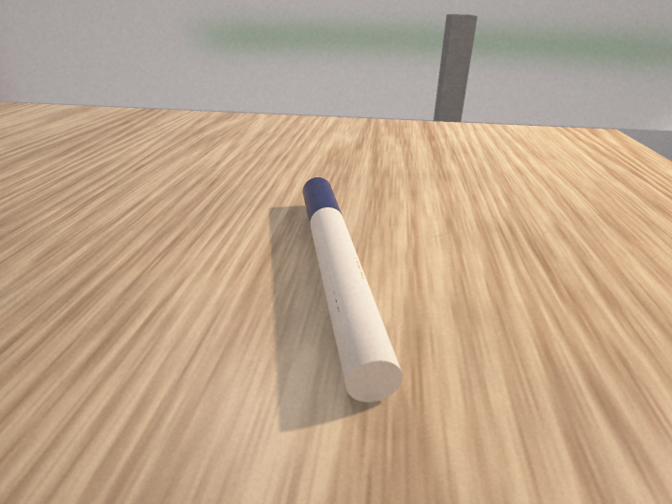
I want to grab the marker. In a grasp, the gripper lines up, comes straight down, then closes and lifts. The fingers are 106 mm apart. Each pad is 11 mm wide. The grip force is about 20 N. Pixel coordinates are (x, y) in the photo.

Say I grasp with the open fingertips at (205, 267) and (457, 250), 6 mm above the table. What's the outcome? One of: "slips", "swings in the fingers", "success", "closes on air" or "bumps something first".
success
